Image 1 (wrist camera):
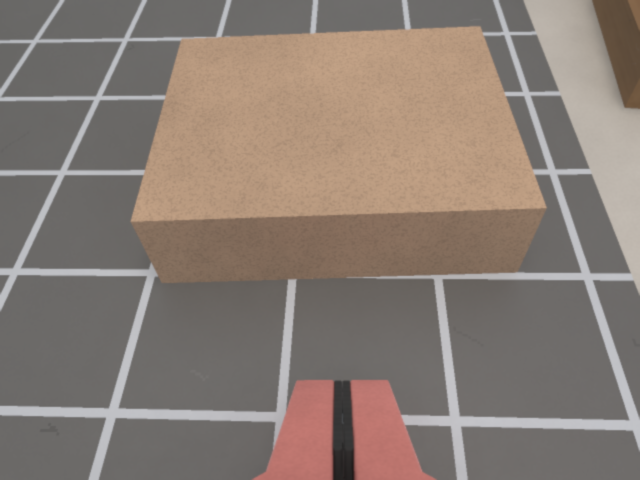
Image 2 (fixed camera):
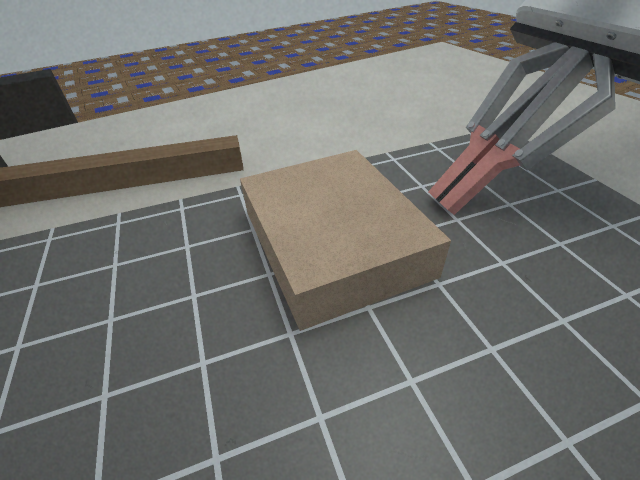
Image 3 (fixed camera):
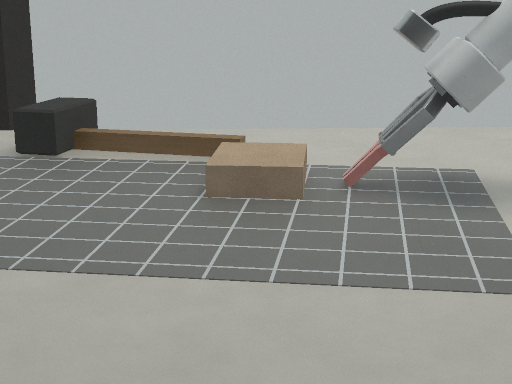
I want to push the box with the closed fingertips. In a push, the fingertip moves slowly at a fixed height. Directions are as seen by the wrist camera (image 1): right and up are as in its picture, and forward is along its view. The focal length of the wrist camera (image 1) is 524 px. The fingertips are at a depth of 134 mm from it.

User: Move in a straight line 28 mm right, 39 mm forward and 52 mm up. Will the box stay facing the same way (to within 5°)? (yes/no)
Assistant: no
